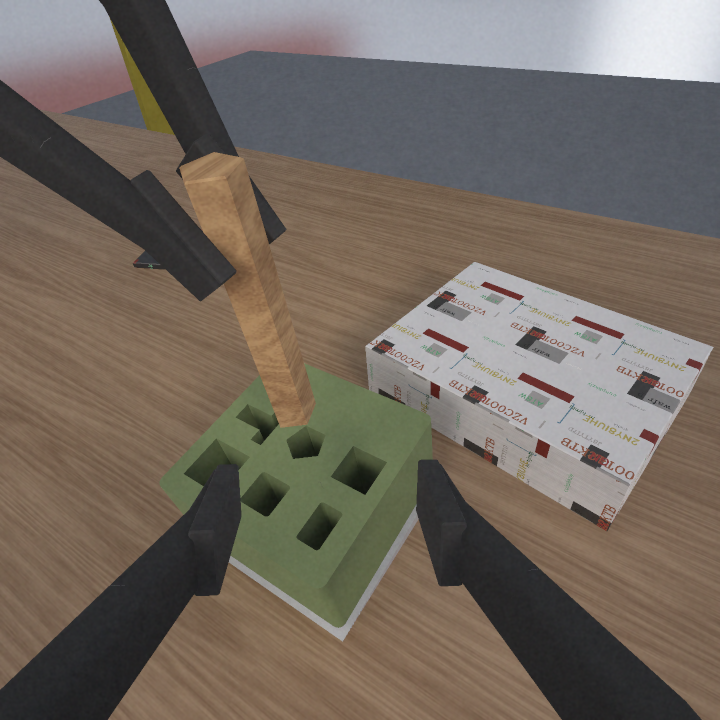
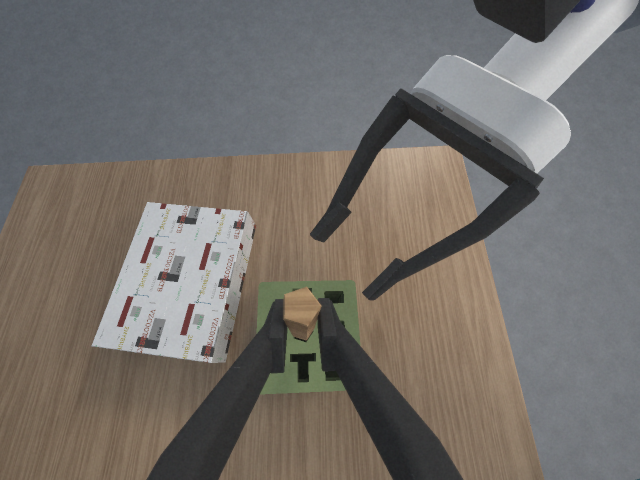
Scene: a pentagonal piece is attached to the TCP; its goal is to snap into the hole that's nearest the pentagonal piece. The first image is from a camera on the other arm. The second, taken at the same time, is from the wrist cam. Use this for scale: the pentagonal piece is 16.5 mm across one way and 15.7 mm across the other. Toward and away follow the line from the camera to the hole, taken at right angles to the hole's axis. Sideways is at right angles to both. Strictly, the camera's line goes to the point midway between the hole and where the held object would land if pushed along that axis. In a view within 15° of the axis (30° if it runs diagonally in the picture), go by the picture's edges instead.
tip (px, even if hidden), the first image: (294, 412)
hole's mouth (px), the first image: (305, 442)
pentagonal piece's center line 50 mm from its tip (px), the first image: (260, 314)
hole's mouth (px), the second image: (302, 331)
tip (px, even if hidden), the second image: (302, 328)
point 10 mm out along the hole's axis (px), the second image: (302, 330)
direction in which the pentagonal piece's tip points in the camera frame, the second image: [-0.05, 0.38, 0.93]
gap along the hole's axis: 20.9 mm
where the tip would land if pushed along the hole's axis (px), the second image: (302, 331)
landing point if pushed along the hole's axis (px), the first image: (305, 442)
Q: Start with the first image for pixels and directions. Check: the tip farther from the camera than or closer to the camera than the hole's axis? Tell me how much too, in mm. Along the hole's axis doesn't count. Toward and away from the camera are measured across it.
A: closer, 0.1 mm
